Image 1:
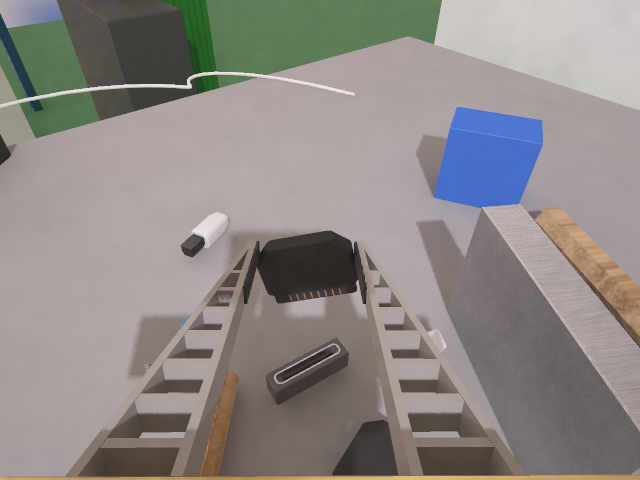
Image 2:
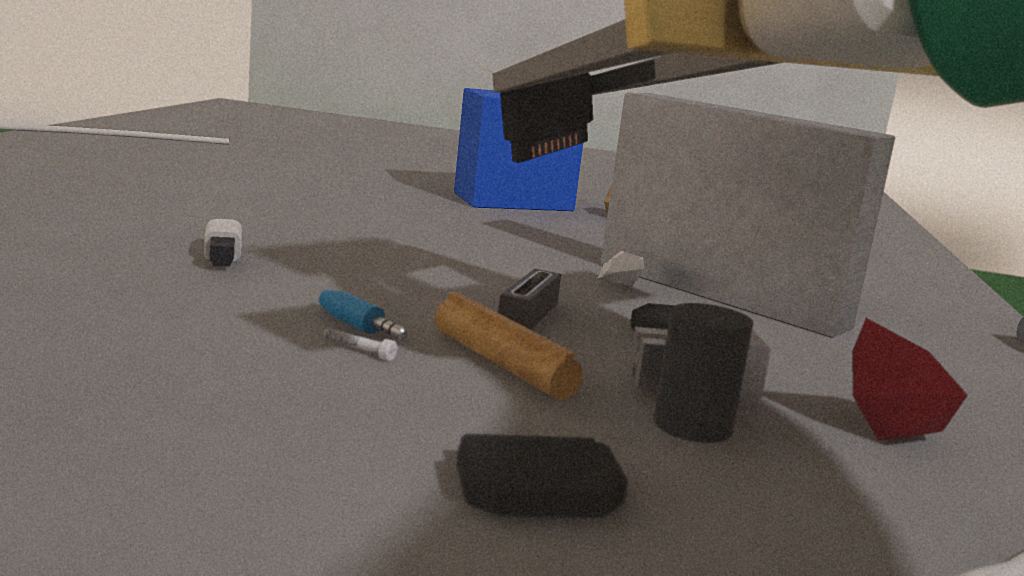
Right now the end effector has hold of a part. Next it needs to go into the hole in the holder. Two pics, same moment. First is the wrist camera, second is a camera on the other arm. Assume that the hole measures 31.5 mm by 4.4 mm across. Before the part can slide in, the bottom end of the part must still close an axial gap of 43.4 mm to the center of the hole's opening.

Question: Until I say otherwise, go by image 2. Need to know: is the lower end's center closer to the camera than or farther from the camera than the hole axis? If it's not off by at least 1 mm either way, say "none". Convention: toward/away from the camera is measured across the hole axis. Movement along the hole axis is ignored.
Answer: Farther
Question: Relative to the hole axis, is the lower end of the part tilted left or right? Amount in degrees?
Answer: 11° right
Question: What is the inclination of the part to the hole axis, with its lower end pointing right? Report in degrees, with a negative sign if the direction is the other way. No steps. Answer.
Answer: 11
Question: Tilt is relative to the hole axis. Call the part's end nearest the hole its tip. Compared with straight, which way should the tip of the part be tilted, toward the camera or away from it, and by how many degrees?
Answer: Toward the camera, 7°
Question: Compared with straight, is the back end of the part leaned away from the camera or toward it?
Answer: Toward the camera
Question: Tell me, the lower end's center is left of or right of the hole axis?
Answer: Right
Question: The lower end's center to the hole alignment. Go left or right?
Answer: Left
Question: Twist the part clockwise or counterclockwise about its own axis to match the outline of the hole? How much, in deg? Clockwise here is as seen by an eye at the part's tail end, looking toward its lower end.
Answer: 31° counterclockwise
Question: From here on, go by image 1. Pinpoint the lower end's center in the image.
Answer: [316, 294]
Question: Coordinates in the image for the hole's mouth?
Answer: [308, 363]
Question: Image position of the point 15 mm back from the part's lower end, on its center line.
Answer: [307, 266]
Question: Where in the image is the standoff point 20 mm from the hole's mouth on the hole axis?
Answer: [307, 336]
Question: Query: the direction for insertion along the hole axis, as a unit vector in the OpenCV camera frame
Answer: [-0.01, 0.75, 0.67]
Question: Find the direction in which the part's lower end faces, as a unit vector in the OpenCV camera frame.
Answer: [0.21, 0.75, 0.63]
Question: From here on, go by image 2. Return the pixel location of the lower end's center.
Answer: [551, 151]
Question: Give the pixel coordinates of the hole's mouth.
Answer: [532, 283]
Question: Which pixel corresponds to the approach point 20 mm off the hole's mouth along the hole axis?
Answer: [539, 224]
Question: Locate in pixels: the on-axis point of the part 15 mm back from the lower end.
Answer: [548, 105]
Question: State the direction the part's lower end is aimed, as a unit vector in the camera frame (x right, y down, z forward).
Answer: [0.08, 0.92, 0.39]
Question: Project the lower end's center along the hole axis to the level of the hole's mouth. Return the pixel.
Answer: [535, 279]
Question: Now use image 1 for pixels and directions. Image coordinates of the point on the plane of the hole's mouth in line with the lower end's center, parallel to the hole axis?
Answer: [316, 358]
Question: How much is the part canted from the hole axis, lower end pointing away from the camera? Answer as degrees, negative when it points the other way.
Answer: -2
